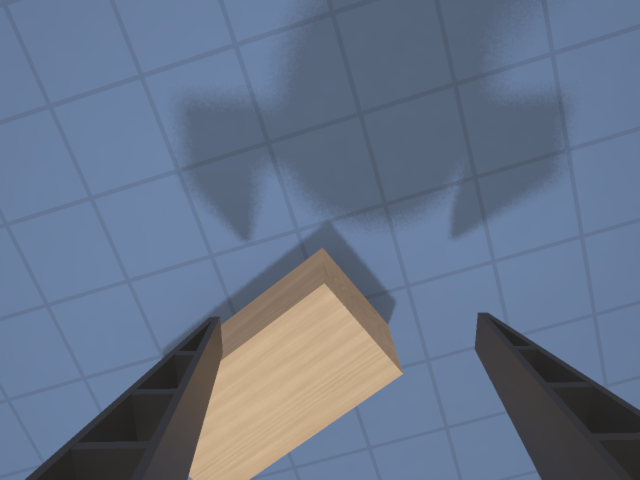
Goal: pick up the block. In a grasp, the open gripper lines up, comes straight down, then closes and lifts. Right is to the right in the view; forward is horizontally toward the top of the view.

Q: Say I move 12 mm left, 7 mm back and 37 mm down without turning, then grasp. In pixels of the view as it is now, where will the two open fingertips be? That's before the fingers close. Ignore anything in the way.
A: [208, 305] and [414, 302]

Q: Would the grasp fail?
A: Yes

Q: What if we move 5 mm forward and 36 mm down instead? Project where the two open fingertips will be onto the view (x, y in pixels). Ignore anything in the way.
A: [237, 277] and [448, 274]

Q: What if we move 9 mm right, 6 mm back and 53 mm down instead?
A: [266, 286] and [458, 283]

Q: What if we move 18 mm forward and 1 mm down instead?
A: [218, 280] and [480, 276]

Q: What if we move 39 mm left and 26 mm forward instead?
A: [81, 255] and [350, 251]
